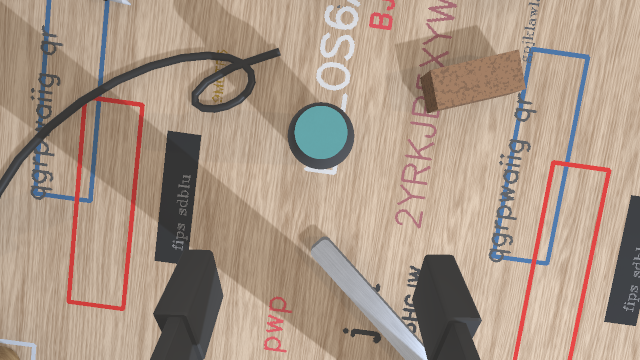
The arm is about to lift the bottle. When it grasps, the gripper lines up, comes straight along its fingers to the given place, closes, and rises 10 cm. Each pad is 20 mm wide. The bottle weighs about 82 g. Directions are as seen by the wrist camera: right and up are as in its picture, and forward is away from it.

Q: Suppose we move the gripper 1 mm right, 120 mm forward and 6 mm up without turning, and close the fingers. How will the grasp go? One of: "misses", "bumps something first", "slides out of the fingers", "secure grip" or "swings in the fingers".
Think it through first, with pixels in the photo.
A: Open fingertips: (275, 214) and (366, 216)
Their height above the table: 50 mm
Way in: clear.
Between the pads: nothing. They close 29 mm to the side of it.
Answer: misses
